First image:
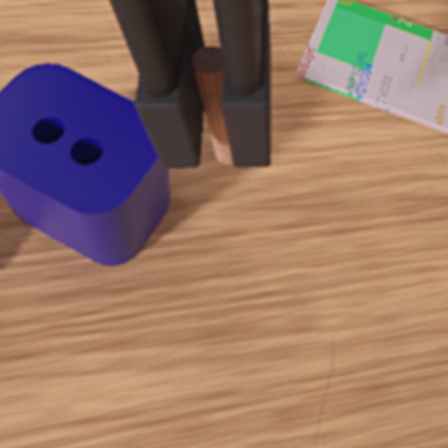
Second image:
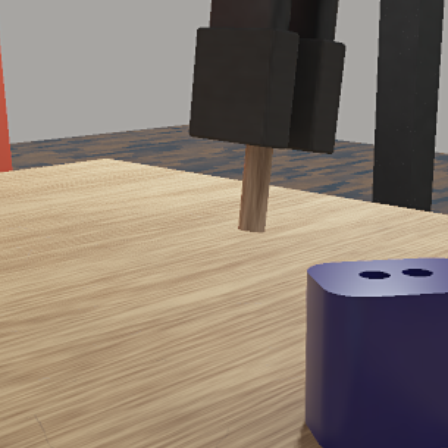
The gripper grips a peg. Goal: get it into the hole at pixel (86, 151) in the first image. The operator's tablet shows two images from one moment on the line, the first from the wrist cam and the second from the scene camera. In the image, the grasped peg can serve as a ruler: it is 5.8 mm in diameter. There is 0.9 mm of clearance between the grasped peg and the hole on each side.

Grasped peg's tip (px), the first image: [228, 152]
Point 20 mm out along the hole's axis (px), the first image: [72, 105]
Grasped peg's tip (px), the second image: [251, 230]
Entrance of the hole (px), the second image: [374, 274]
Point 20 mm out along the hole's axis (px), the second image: [378, 190]
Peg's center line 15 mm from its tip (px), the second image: [258, 159]
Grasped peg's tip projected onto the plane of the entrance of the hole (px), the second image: [251, 294]
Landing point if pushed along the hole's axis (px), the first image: [224, 179]
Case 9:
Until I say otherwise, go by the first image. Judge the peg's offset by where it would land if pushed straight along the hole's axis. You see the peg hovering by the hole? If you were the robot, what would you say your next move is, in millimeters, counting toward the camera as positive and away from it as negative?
-11.7 mm
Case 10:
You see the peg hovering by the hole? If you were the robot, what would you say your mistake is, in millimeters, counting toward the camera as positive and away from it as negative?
+11.7 mm
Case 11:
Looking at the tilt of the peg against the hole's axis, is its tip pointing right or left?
Right
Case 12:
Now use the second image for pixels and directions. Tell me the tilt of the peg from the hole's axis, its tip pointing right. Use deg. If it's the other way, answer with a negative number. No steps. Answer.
-5
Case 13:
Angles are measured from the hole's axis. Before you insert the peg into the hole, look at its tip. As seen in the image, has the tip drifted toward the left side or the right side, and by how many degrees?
The left side, 5 degrees
